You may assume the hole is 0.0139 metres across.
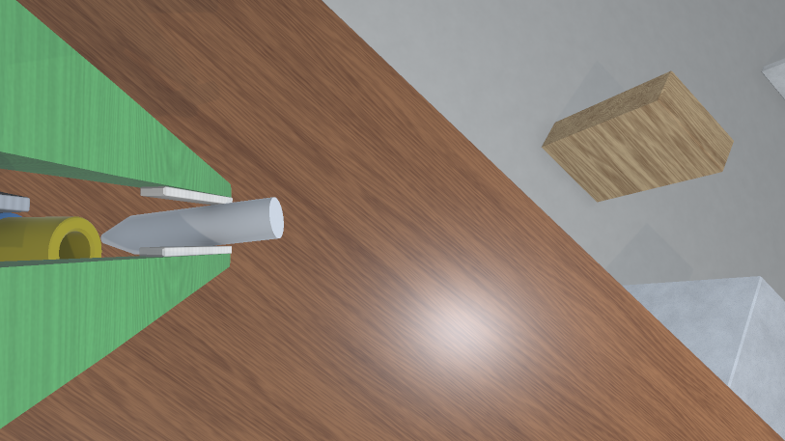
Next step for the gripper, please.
Swing the held vial's back end 7 degrees down in the image and 3 degrees closer to the camera, pivoting on its leading end. Shift the held vial 4.5 mm down in the image and 2.1 mm farther from the camera. Then guide it straight in.
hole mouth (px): [77, 251]
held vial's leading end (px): [104, 238]
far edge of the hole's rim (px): [92, 251]
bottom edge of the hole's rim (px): [76, 272]
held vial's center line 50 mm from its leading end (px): [249, 221]
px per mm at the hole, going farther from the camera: 2.3
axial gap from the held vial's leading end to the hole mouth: 12.0 mm
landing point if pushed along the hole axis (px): [73, 238]
